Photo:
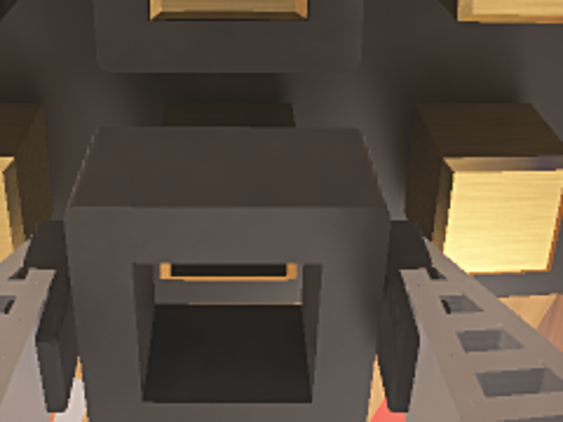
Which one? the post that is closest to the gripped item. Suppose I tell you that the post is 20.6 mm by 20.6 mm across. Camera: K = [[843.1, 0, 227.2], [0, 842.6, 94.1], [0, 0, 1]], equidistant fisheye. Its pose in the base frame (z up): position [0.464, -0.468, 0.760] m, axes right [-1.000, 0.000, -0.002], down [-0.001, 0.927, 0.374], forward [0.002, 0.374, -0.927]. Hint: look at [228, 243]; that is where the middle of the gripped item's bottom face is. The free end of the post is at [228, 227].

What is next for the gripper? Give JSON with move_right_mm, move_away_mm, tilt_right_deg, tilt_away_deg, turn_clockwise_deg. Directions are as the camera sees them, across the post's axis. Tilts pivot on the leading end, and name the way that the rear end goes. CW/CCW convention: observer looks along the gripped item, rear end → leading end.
{"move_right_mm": 0.0, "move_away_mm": 0.1, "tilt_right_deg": 0, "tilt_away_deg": 0, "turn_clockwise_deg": 0}
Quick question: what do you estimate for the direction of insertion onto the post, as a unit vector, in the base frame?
[0.00, 0.00, -1.00]
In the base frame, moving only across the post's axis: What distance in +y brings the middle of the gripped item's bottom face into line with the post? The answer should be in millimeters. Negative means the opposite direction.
+0.1
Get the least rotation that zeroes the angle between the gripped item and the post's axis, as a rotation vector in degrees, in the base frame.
[0, 0, 0]
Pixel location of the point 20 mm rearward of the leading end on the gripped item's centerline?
[227, 331]
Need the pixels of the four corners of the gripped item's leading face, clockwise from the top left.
[91, 125], [364, 126], [346, 341], [109, 340]
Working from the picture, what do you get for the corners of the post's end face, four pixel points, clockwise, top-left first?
[166, 174], [290, 174], [286, 276], [170, 276]
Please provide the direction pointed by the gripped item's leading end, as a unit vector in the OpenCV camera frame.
[0.01, -0.37, 0.93]
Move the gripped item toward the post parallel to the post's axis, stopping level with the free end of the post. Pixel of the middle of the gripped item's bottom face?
[228, 226]
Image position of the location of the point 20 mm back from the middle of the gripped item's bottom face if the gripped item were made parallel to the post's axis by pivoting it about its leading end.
[227, 331]
